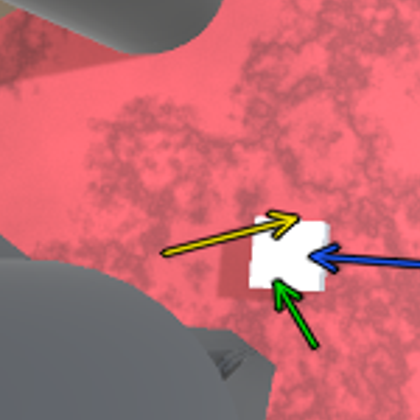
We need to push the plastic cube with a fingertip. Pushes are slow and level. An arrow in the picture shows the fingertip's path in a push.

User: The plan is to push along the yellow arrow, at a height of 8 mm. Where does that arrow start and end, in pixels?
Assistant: From (164, 253) to (294, 219)

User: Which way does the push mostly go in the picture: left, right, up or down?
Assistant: right

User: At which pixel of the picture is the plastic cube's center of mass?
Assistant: (291, 254)

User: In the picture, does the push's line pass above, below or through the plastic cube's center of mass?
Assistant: Above it

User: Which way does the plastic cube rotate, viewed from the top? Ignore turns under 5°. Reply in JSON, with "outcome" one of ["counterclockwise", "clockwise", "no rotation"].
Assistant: {"outcome": "clockwise"}
